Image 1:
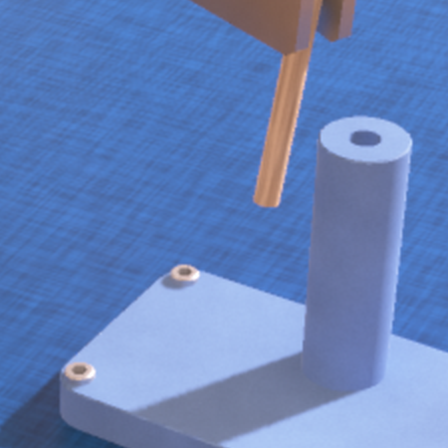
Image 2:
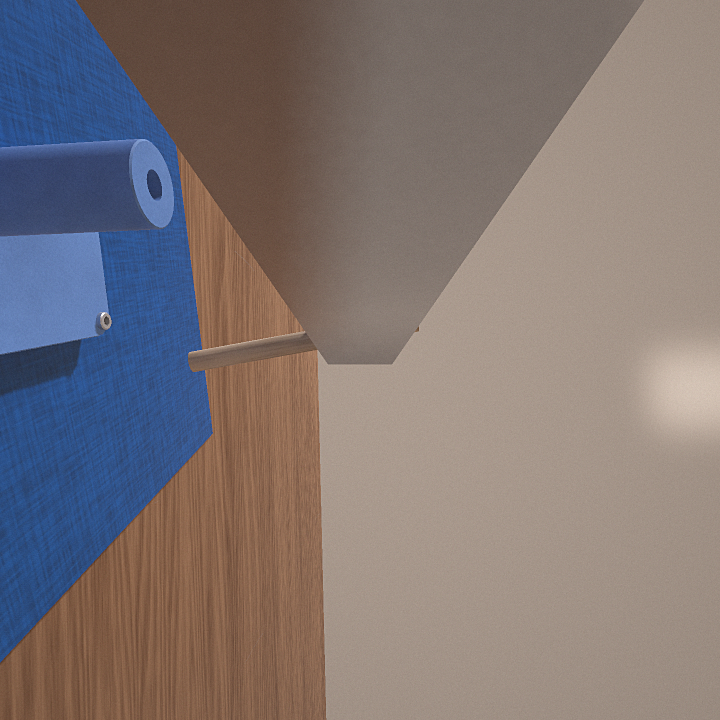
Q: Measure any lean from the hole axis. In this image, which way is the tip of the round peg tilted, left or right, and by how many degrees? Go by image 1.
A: Left, 8 degrees
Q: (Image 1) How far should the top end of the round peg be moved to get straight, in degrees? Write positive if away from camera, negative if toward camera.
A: -5°
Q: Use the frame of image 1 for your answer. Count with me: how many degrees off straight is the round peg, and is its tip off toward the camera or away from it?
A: 5 degrees, toward the camera.
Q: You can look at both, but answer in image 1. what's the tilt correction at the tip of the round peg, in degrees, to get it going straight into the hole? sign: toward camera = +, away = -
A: -5°
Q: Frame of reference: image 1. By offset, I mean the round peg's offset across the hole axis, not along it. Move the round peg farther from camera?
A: Yes
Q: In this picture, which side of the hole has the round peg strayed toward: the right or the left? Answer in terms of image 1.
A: It has strayed toward the left.
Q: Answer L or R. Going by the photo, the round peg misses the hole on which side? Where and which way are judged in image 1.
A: L
